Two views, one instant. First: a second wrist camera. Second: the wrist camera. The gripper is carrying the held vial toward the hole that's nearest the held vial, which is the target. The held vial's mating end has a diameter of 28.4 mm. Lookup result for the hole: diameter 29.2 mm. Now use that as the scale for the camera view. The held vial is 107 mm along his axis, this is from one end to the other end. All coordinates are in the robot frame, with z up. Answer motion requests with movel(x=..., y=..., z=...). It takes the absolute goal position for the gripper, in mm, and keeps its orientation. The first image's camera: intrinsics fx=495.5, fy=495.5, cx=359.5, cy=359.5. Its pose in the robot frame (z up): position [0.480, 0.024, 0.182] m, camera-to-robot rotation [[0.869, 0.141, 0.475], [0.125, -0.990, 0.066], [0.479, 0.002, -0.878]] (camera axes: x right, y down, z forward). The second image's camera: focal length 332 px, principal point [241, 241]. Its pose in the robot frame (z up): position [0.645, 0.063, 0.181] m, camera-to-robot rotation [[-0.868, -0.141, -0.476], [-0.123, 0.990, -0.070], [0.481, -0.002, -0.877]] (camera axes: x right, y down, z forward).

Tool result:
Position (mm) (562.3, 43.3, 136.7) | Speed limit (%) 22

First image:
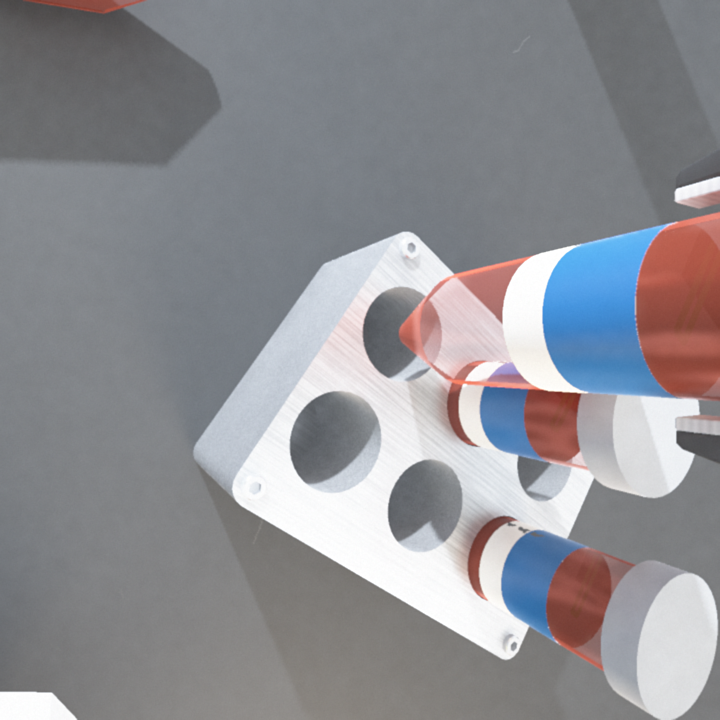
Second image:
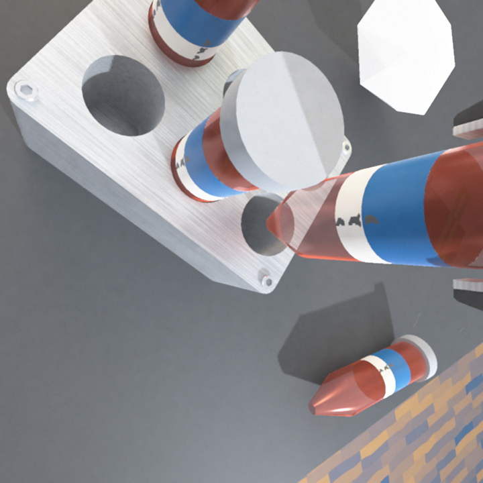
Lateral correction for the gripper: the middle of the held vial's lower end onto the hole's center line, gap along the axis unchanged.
movel(x=562.4, y=43.3, z=136.7)
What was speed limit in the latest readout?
22%
